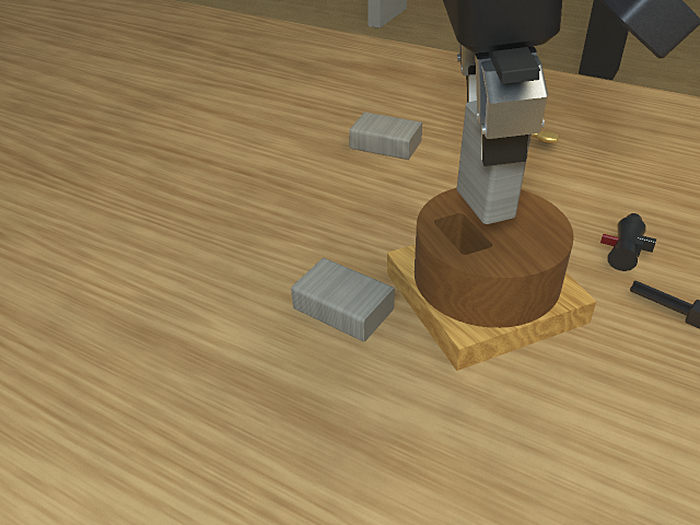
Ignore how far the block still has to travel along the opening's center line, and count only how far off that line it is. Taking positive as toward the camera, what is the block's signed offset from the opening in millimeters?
+3 mm
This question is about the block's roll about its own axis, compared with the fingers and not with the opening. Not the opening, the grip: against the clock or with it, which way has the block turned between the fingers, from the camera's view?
against
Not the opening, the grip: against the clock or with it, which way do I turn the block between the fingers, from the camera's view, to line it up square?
with
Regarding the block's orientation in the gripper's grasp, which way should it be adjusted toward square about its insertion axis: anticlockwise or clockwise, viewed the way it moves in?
Clockwise
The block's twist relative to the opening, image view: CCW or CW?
CW
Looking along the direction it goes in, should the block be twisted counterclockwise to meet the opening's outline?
Yes.
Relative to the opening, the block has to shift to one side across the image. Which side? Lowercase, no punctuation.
left
